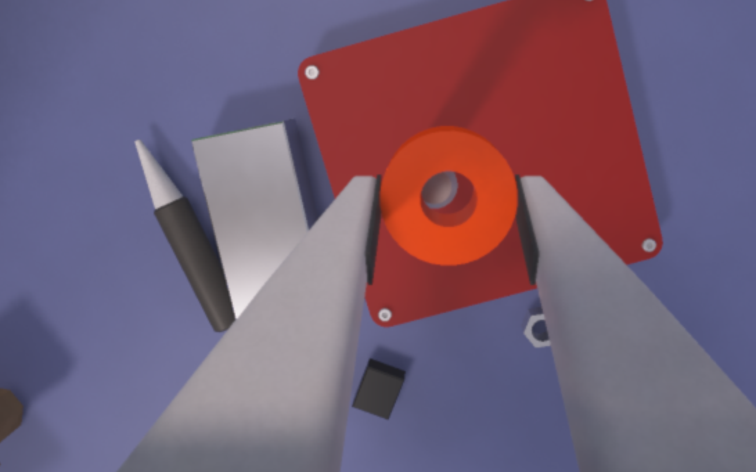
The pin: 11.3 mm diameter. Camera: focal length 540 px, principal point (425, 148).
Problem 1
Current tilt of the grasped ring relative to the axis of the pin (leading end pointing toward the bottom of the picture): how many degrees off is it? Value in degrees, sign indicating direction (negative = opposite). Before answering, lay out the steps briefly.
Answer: Leading end at (447, 188)
10 mm back along its center line: (448, 198)
If it were straight, that would be at (448, 197)
The difference has a component of 1.1 px toward the bottom of the picture
At about 4.57 px/mm, that's 1.1 / 4.57 = 0.2 mm
Its tail end leans asin(0.2 / 10) = 1° that way, so its leading end points toward the top of the picture
Answer: -1
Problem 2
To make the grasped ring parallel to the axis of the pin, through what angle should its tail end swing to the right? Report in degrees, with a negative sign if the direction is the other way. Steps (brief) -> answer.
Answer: Leading end at (447, 188)
10 mm back along its center line: (448, 198)
If it were straight, that would be at (448, 197)
The difference has a component of 0.0 px to the left
At about 4.66 px/mm, that's 0.0 / 4.66 = 0.0 mm
Its tail end leans asin(0.0 / 10) = 0° that way
Answer: 0
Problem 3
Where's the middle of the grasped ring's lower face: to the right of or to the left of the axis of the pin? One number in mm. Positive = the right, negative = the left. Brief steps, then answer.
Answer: Leading end at (447, 188), pin at (433, 186)
Gap along the axis ≈ 2.0 mm
Pushed straight on, it lands at (446, 186)
Its miss has a component of 12.9 px to the right
Scale that way ≈ 4.23 px/mm
Offset = 12.9 / 4.23 = 3.0 mm
Answer: 3.0
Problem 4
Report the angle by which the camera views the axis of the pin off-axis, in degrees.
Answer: 11
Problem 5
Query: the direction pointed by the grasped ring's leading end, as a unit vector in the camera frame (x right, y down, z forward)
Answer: [0.01, -0.14, 0.99]
